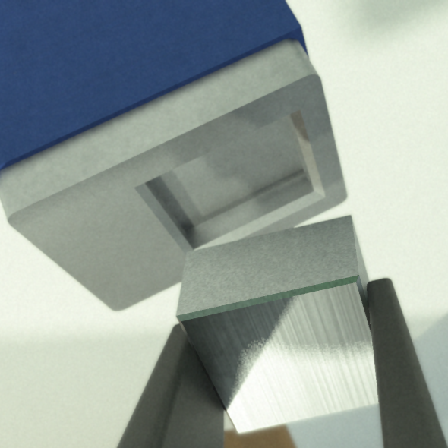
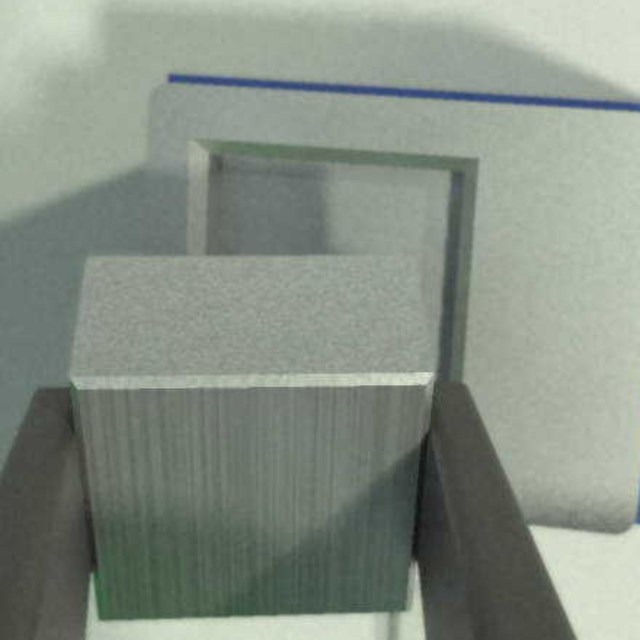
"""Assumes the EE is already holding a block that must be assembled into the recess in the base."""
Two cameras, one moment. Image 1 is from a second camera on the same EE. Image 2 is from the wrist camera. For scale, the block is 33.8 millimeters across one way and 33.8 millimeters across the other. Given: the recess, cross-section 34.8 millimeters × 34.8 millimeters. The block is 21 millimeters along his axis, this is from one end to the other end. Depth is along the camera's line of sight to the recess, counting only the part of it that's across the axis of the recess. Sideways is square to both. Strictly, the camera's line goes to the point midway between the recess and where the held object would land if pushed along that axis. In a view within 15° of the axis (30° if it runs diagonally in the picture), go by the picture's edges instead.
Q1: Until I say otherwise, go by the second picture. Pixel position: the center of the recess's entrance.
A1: (324,294)
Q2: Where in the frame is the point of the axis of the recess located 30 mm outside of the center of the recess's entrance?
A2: (260,326)
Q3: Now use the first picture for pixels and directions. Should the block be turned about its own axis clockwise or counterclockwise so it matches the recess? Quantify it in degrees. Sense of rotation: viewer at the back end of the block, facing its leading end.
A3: Counterclockwise, 1°
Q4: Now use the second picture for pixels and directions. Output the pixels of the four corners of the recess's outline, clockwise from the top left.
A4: (204,154), (462,172), (443,435), (194,409)
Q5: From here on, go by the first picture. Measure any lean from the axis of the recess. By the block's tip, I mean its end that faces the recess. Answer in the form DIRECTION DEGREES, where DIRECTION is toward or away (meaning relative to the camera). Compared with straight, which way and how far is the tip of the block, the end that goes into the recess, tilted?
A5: away 29
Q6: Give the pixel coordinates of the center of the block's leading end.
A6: (291,293)
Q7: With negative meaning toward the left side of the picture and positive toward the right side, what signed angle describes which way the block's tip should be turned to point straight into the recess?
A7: -16°
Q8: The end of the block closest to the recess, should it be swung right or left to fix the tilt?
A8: It should be swung left.
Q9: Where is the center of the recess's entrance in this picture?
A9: (240,193)
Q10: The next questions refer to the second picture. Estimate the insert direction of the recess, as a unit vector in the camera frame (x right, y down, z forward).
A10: [0.18, -0.17, 0.97]
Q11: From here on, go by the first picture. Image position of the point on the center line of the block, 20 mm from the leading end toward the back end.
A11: (292,359)
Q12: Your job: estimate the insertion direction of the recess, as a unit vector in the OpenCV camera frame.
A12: [-0.45, -0.81, 0.37]
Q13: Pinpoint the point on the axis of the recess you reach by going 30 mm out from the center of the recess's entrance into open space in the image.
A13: (293,296)
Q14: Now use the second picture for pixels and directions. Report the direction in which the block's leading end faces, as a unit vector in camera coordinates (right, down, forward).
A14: [-0.09, -0.63, 0.77]
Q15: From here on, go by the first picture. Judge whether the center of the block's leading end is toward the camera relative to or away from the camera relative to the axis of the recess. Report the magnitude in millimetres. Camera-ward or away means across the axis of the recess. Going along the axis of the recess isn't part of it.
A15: Toward, 5.5 mm
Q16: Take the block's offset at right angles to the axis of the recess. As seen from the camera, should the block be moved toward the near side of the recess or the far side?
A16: far
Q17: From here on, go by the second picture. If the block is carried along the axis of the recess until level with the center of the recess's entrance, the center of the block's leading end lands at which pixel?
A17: (321,335)
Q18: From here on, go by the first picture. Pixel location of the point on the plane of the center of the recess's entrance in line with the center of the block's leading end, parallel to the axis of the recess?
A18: (235,181)
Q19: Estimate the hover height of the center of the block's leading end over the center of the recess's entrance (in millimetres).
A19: 31.7 mm
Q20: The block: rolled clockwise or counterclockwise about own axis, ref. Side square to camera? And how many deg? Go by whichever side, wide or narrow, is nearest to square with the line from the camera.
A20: Counterclockwise, 15°
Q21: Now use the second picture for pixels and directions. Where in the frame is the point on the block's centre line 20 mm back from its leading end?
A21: (255,502)
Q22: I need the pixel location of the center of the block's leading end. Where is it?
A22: (254,376)
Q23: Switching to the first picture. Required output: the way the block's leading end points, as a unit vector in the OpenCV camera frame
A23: [-0.09, -0.63, 0.77]
